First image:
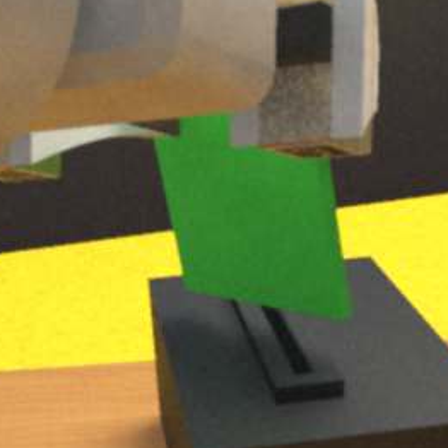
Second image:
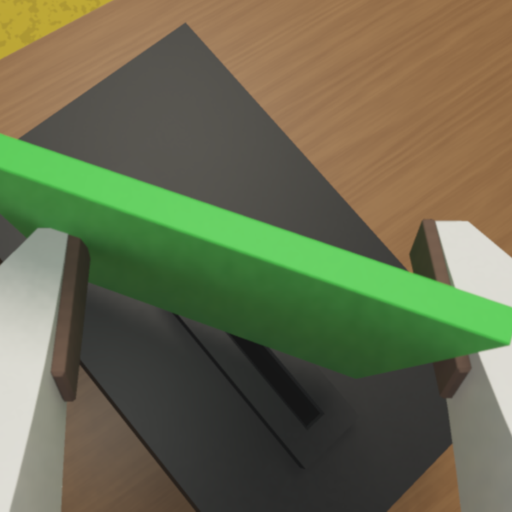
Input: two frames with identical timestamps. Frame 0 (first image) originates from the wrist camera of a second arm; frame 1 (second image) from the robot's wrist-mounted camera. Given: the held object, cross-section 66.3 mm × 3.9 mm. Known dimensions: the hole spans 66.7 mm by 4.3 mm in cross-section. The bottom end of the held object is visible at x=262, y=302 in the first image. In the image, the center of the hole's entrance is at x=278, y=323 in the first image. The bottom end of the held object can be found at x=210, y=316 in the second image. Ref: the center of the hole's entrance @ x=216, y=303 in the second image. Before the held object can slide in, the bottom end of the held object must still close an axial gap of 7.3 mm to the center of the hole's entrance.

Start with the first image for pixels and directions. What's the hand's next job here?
Tilt the held object's tail end 8 degrees to the right and 4 degrees nearer to the camera, pivoting on its leading end. Roll it 30 degrees clockwise, as seen from its tail end. Move the held object 0.43 cm to the right and 0.21 cm further from the camera. Then guide it straight in.
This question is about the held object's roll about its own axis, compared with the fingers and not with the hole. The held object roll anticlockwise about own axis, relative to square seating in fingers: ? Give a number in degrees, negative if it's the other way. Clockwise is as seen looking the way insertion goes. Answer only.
-20
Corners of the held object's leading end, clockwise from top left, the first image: x=185, y=290, x=196, y=286, x=352, y=316, x=341, y=321
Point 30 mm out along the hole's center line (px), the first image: x=274, y=217
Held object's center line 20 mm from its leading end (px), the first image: x=249, y=230
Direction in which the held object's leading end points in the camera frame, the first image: [0.18, 0.92, 0.36]
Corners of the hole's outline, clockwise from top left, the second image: x=117, y=199, x=132, y=188, x=321, y=413, x=307, y=426
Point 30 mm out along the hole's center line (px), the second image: x=240, y=280
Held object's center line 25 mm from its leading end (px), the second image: x=209, y=299
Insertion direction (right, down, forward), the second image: [-0.12, 0.28, 0.95]
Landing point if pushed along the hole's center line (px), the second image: x=205, y=321
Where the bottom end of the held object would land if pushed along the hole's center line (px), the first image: x=263, y=327
